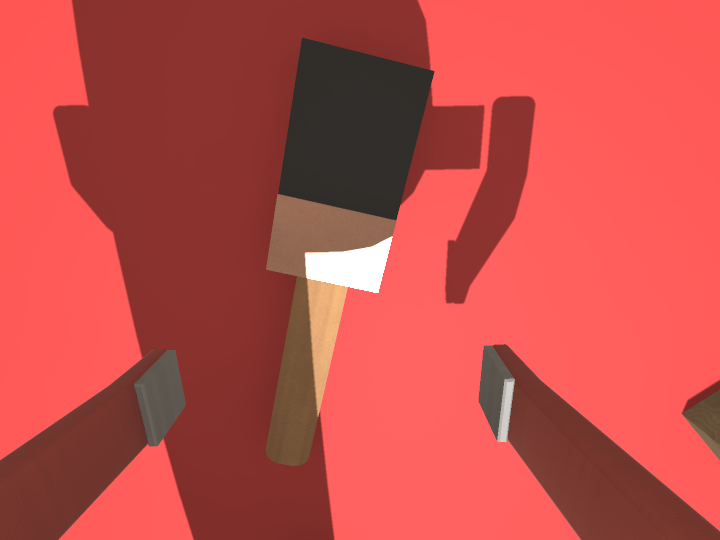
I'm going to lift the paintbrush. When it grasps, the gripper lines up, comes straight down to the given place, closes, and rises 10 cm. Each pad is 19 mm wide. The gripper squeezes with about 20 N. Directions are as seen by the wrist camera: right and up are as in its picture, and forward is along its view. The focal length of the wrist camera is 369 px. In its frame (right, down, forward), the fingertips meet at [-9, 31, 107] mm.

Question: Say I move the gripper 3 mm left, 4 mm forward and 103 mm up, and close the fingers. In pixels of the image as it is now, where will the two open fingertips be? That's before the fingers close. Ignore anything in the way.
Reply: [178, 33] and [466, 26]

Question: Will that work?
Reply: No.
